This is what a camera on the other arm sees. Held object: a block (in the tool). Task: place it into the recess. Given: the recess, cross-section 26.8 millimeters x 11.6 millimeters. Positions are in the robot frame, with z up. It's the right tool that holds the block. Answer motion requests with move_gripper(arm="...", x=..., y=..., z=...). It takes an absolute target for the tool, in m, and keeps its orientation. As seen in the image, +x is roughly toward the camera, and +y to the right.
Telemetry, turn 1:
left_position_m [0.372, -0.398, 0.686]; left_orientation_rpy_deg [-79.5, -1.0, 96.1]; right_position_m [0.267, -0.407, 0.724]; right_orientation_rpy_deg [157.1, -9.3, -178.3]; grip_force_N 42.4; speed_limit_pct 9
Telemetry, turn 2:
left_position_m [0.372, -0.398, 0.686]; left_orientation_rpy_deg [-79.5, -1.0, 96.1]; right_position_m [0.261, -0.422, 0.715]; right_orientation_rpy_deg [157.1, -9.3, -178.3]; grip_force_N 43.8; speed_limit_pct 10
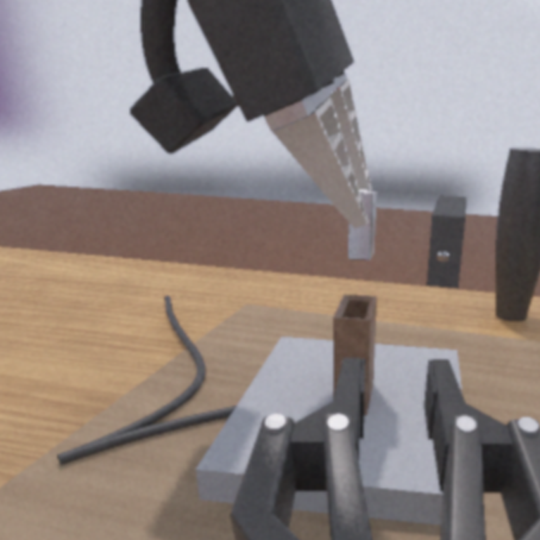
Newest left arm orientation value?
[-79.5, -1.0, 96.1]
